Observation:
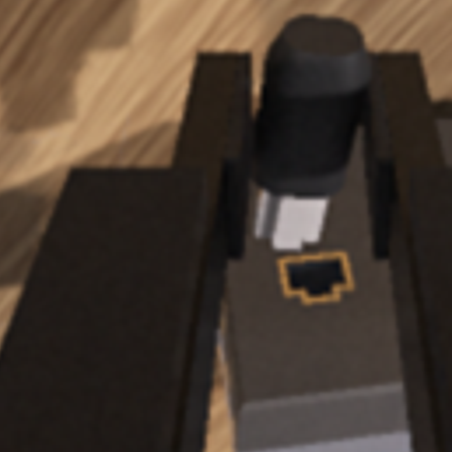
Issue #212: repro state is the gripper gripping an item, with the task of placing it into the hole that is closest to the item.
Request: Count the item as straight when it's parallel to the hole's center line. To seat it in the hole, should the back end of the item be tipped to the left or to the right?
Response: left
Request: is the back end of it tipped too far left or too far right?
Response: right
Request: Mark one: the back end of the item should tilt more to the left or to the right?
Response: left
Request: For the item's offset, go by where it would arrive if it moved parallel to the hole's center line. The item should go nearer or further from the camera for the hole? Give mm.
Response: Further, 5 mm.
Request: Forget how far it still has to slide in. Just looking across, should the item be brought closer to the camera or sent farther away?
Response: farther away
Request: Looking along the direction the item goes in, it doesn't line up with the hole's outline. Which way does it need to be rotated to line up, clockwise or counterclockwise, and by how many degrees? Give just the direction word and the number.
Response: counterclockwise 9
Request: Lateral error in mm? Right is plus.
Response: -7 mm
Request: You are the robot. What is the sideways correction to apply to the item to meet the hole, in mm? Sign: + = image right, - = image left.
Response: +7 mm
